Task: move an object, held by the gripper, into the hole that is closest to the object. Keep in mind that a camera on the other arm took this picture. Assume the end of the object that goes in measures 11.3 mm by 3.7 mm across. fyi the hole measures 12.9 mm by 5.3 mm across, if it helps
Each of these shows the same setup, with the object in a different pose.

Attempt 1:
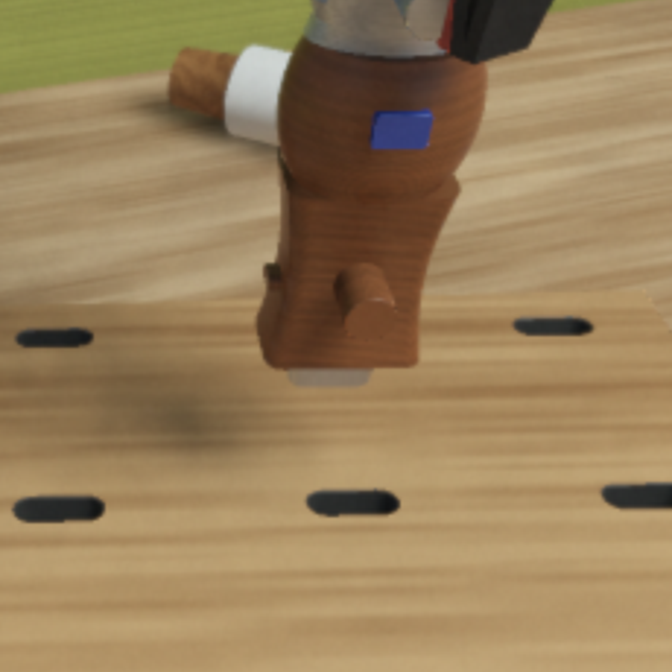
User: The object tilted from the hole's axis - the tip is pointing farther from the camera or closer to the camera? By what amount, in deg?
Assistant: 5° farther
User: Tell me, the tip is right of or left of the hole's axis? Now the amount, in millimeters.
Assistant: 5.7 mm left
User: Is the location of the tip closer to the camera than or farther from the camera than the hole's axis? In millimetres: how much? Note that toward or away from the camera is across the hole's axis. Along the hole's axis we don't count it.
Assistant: 2.9 mm farther
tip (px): [328, 378]
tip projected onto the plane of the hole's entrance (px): [314, 483]

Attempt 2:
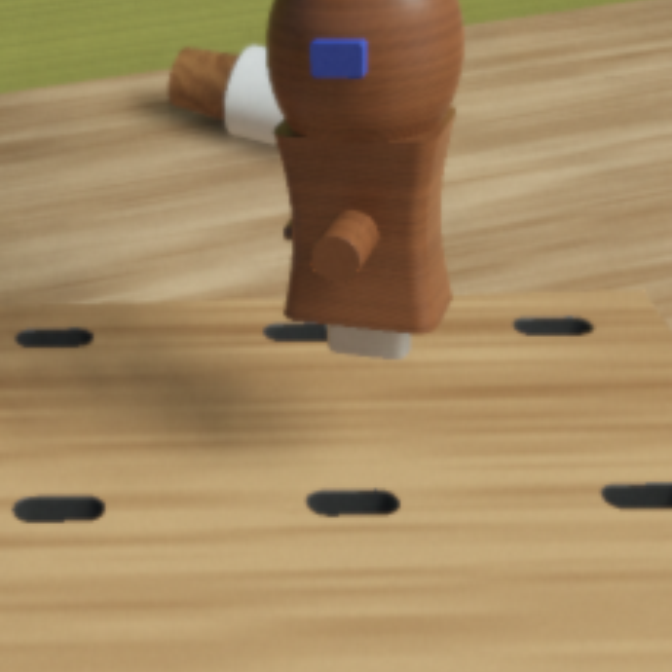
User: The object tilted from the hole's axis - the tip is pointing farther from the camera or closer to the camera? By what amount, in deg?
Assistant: 3° closer
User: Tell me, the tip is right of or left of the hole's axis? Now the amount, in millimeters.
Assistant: 1.1 mm left
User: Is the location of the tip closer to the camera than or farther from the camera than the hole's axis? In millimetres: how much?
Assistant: 6.7 mm farther
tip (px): [368, 350]
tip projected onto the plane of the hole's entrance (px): [349, 472]

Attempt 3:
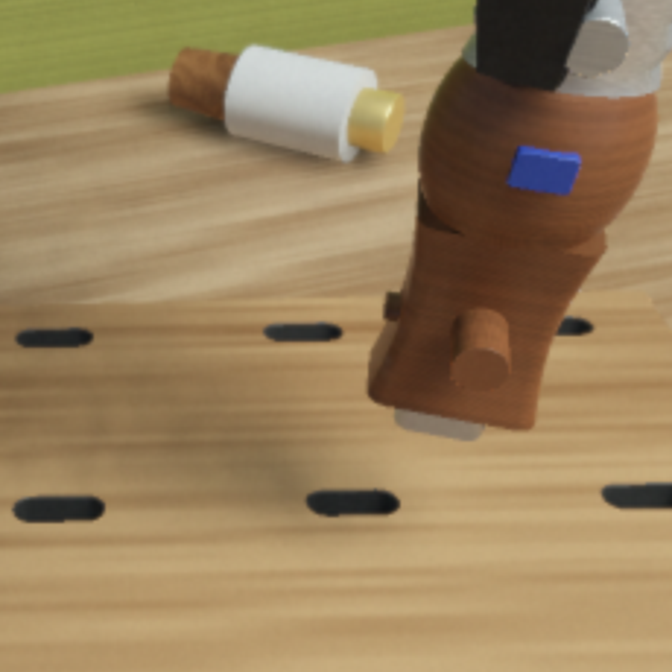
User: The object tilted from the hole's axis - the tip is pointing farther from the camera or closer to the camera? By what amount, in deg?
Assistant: 4° farther
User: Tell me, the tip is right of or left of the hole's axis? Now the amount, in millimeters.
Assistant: 9.0 mm right
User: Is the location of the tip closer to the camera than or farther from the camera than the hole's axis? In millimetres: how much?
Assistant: 5.7 mm closer
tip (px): [436, 426]
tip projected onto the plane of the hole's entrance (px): [414, 540]

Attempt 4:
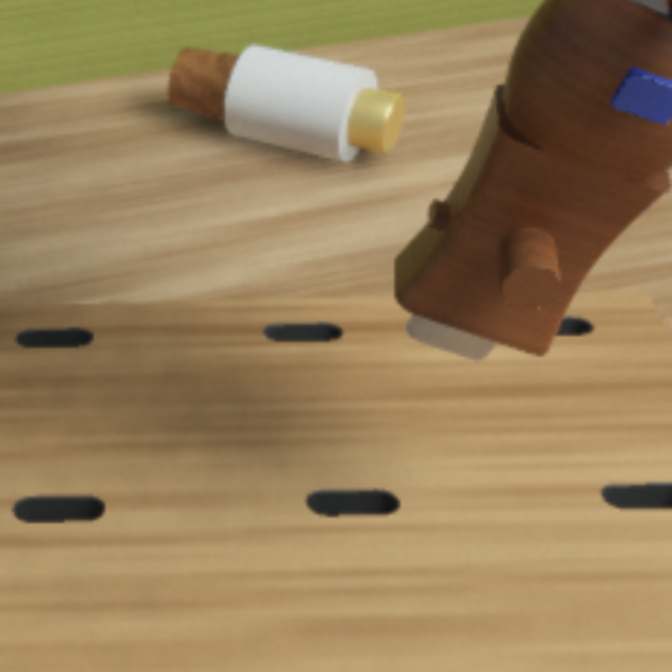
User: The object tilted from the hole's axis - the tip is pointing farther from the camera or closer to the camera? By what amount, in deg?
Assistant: 4° farther
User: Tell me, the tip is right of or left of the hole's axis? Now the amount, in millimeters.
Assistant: 8.3 mm right
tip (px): [445, 342]
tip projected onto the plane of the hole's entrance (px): [413, 502]

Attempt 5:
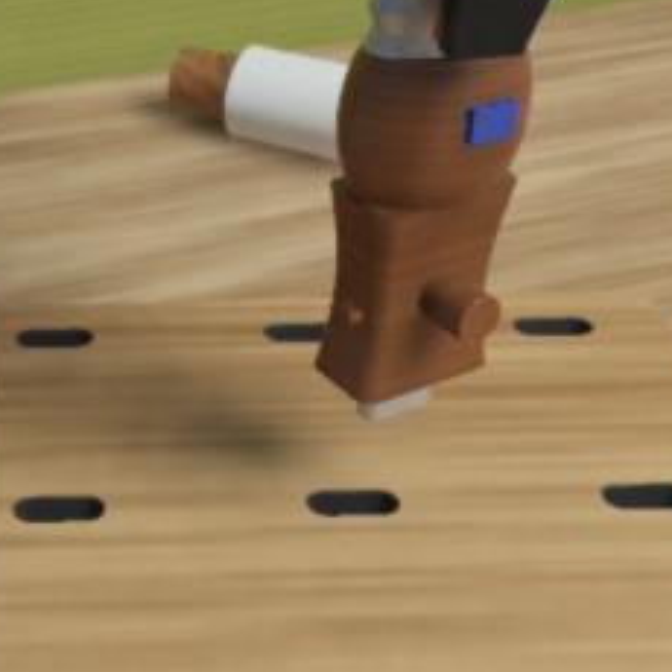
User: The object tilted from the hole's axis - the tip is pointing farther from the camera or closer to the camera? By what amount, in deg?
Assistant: 1° closer
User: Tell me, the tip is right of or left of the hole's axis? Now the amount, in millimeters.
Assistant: 3.2 mm right
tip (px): [393, 405]
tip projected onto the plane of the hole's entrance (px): [376, 505]

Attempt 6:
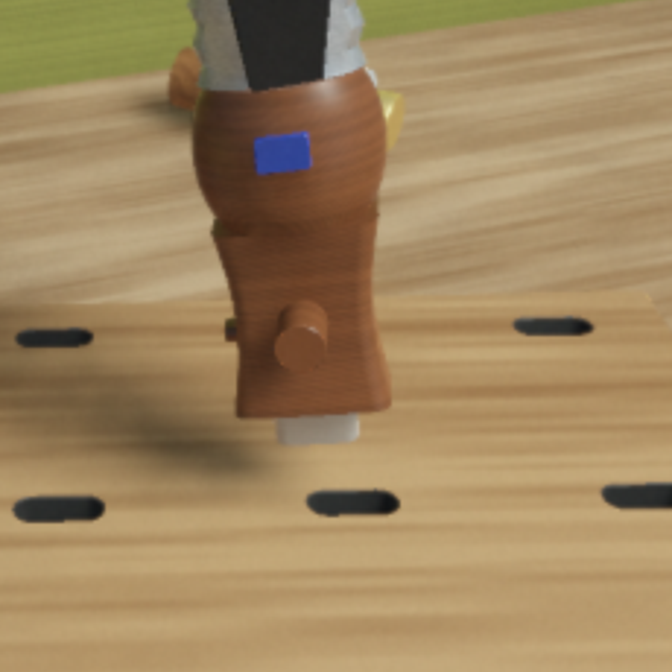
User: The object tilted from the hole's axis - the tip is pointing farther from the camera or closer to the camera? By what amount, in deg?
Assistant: 7° closer
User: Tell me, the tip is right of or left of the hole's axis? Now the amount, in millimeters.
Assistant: 6.1 mm left
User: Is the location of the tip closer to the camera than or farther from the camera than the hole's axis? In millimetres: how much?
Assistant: 1.8 mm closer
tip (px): [317, 437]
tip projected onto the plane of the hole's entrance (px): [308, 503]

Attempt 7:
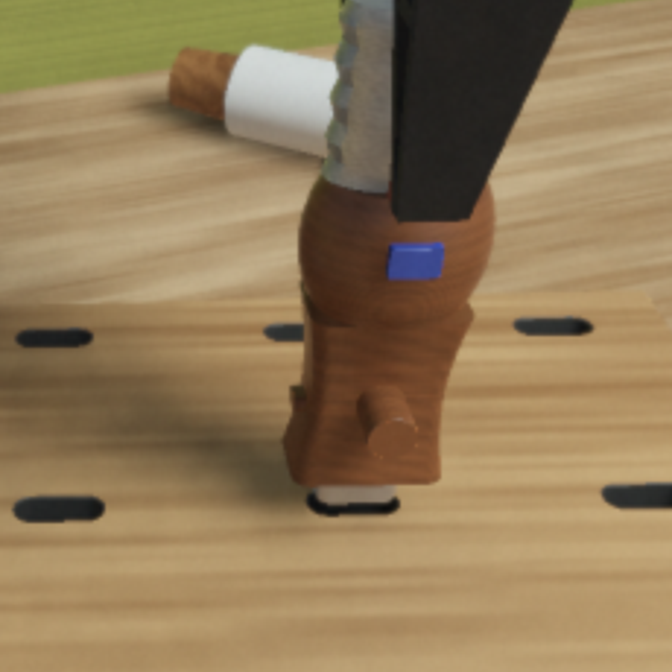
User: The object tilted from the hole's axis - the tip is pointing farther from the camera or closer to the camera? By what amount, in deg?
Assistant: 0°
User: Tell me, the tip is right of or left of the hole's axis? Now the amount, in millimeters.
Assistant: 0.0 mm
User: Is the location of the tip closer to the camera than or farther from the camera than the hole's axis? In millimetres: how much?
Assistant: 0.0 mm
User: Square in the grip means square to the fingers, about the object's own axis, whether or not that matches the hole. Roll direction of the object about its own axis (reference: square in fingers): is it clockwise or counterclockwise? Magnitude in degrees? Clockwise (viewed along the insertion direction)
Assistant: 0°
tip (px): [354, 494]
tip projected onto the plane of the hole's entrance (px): [353, 502]

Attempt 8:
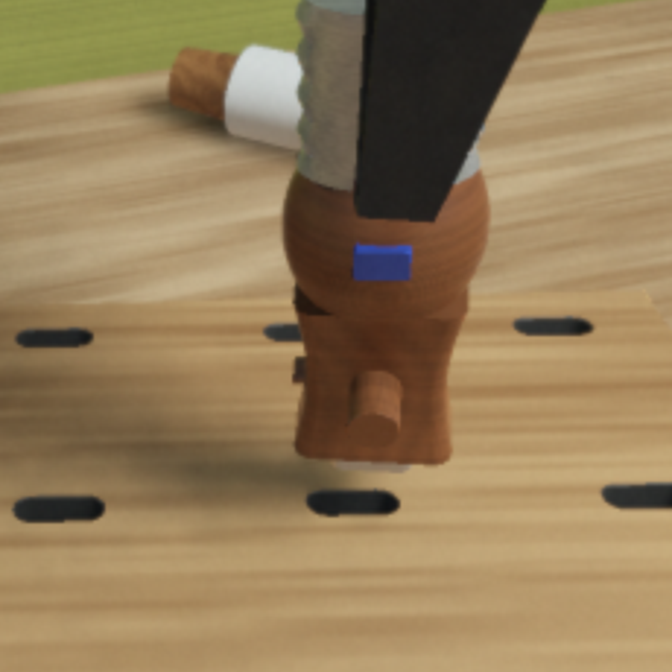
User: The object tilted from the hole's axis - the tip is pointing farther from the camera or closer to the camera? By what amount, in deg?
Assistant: 10° farther
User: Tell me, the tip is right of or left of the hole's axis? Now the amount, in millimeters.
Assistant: 1.6 mm right
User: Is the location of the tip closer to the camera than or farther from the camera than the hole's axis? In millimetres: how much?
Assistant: 0.5 mm farther
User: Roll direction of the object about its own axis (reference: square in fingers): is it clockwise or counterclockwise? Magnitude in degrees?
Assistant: 8° clockwise
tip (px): [371, 461]
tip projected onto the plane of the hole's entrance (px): [364, 502]
